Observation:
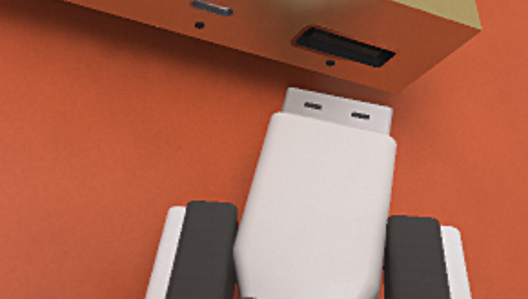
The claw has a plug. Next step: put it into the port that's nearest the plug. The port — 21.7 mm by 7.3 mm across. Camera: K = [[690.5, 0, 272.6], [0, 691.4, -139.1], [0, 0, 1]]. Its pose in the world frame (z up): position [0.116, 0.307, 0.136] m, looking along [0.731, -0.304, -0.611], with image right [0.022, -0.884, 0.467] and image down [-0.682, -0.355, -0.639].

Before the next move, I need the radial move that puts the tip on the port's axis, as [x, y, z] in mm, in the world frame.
[0.0, -2.1, 1.1]
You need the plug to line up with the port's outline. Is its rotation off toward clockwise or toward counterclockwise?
It's off toward counterclockwise.
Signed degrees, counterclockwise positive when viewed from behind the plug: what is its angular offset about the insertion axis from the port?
+30
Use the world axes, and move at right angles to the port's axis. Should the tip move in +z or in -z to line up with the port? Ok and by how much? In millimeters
+z, 1.1 mm
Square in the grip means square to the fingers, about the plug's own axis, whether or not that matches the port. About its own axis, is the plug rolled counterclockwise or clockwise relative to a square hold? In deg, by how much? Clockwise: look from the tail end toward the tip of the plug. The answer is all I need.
0°
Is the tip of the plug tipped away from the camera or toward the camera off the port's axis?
Away
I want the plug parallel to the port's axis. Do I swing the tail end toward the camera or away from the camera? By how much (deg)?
Away, 9°
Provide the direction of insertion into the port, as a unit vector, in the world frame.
[1.00, 0.02, 0.00]
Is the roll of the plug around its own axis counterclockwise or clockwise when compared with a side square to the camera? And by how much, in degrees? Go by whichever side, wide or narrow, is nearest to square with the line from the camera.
Counterclockwise, 5°
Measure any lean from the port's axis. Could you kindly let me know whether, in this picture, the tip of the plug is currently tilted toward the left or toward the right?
The tip is tilted toward the right.
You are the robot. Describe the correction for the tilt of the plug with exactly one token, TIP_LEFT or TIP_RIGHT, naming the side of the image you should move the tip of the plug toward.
TIP_LEFT
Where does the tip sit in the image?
[338, 106]
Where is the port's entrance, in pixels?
[345, 48]
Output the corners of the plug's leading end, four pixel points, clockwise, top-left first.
[287, 85], [393, 107], [390, 127], [287, 105]
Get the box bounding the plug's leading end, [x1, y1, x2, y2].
[287, 85, 393, 127]
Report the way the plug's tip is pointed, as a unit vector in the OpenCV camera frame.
[0.25, -0.57, 0.79]
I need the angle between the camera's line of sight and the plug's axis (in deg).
55°
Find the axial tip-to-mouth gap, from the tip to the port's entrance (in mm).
13.2 mm
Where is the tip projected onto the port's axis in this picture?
[350, 106]
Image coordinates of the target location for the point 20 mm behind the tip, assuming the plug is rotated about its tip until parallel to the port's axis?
[346, 212]
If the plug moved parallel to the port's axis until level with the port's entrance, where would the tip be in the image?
[334, 48]
